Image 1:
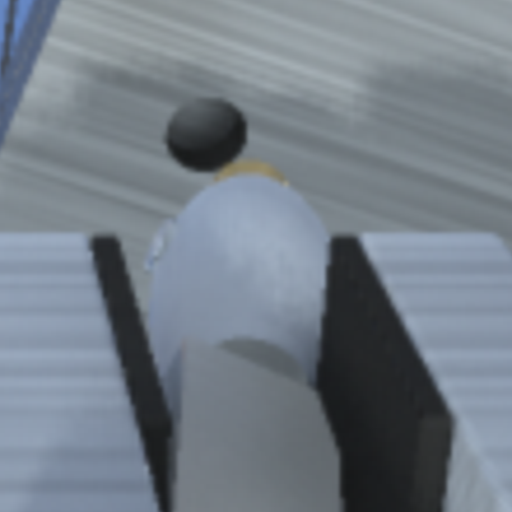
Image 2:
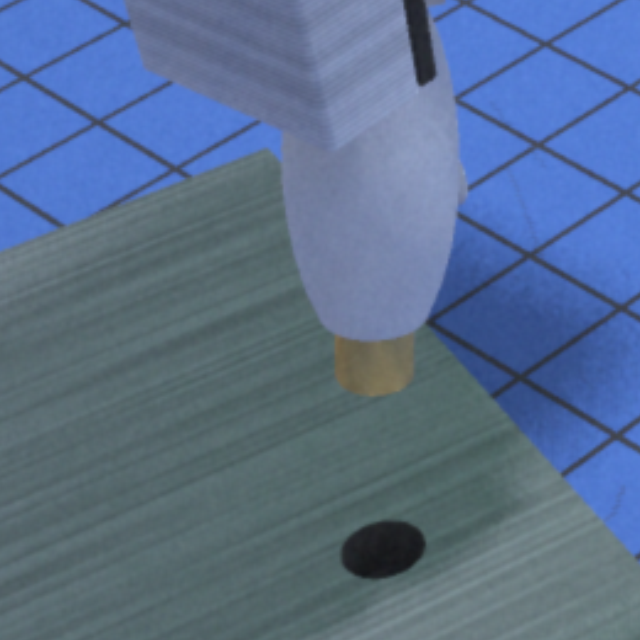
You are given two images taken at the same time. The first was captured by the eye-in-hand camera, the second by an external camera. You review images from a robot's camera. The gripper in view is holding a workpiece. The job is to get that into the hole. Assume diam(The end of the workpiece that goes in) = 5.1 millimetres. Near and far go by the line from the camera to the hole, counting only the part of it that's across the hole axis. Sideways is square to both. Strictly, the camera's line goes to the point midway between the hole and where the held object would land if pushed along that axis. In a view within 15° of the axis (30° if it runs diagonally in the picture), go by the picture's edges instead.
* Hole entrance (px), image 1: (206, 134)
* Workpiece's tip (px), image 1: (249, 195)
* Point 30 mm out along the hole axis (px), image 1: (287, 321)
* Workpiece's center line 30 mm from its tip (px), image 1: (243, 423)
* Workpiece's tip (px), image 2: (375, 375)
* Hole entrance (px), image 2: (383, 549)
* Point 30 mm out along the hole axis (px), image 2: (316, 204)
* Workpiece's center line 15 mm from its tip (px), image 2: (371, 174)
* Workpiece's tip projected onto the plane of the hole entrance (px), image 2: (410, 562)
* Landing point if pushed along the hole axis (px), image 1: (207, 102)
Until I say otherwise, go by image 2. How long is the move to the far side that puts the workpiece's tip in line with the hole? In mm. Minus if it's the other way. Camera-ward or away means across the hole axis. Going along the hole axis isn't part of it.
1.8
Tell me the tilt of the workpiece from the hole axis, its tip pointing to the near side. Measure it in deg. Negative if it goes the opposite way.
7
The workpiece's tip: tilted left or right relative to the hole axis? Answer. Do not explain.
Left
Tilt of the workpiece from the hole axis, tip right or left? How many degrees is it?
Left, 8 deg
